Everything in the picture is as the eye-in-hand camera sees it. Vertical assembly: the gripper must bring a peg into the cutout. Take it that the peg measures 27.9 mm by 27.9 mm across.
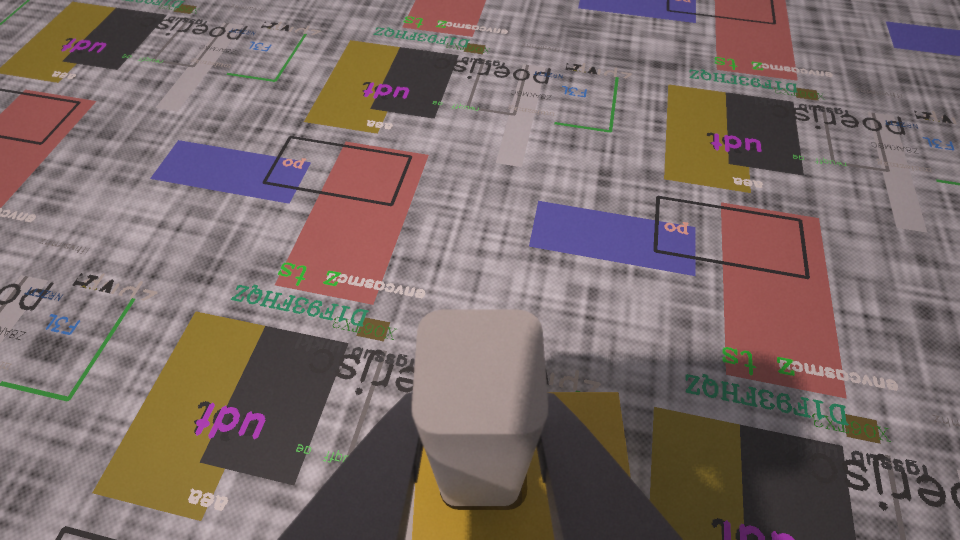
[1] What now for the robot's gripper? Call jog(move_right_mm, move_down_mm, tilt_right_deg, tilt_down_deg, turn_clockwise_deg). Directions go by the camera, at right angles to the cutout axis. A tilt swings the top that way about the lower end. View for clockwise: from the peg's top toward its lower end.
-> jog(1.2, -0.9, 0, 0, 0)
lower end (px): (480, 464)
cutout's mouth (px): (483, 463)
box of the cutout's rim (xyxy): [438, 420, 528, 509]
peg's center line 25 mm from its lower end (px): (480, 447)
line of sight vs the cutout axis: 12°
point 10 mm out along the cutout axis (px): (483, 456)
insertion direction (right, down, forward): [0.00, 0.53, 0.85]

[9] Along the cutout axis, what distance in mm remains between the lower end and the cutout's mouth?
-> Hard to tell from nearly end-on: roughly 0 to 21 mm. A look from the side would help.
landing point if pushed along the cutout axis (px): (480, 465)
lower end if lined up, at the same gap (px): (483, 461)
